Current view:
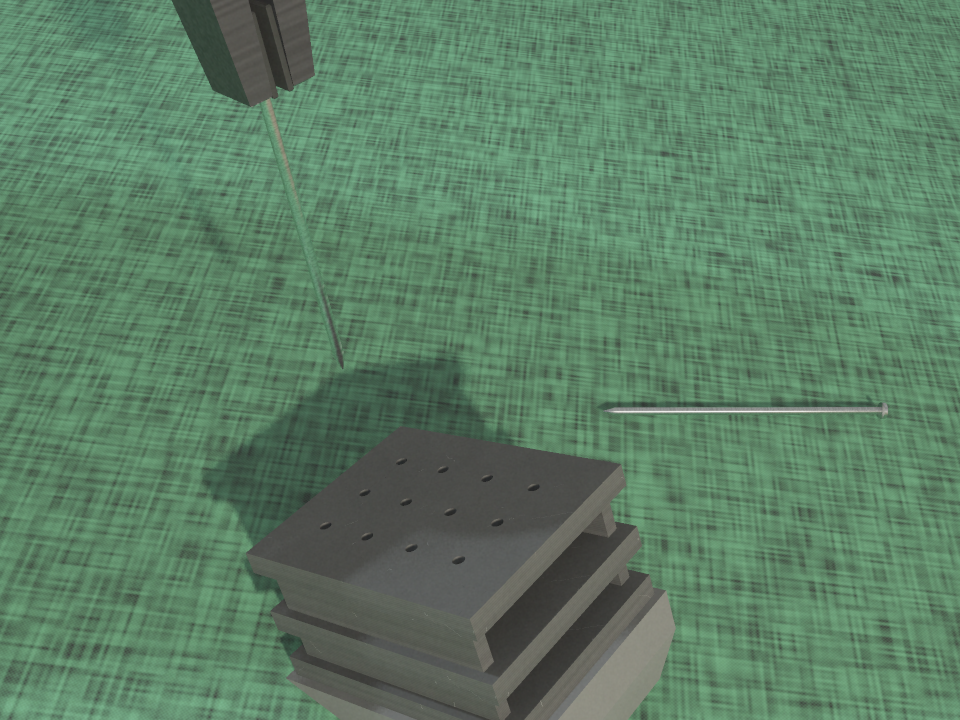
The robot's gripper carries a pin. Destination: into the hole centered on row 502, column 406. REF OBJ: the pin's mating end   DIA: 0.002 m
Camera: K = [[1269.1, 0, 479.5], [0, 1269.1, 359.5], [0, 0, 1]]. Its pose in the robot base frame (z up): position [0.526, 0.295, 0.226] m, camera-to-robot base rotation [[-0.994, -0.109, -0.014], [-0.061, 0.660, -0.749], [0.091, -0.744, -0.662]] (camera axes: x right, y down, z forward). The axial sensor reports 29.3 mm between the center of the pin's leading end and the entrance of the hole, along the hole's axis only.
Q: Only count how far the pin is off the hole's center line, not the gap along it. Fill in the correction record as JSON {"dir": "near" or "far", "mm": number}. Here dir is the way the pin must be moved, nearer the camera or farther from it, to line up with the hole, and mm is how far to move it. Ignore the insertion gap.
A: {"dir": "near", "mm": 4.9}

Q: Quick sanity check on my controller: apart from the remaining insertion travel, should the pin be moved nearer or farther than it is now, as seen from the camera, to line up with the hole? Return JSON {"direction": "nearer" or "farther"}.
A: {"direction": "nearer"}

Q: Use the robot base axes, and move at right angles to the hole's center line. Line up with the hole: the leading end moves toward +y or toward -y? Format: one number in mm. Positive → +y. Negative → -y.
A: 3.4

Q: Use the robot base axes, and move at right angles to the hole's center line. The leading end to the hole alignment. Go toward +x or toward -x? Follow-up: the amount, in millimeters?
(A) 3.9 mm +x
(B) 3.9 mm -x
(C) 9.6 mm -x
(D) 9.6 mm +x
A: B

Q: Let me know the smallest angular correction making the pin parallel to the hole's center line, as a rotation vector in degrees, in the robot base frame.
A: [10, 7, -2]

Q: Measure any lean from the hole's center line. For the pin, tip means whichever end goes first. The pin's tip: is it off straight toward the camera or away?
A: Away, by 12°.

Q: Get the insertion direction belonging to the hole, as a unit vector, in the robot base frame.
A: [-0.36, 0.24, -0.90]

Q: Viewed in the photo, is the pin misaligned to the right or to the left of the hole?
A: Left

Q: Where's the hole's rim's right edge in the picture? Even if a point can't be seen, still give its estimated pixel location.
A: [412, 499]

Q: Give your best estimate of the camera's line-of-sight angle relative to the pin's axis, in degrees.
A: 55

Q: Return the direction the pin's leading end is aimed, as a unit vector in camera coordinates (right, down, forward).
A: [0.16, 0.79, 0.59]

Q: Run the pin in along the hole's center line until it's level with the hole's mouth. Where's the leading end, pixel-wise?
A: [387, 495]

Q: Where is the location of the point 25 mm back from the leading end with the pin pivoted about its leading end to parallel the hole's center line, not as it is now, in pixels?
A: [300, 249]

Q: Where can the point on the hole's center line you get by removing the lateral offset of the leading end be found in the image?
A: [361, 373]

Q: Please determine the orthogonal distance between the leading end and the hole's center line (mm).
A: 5.7
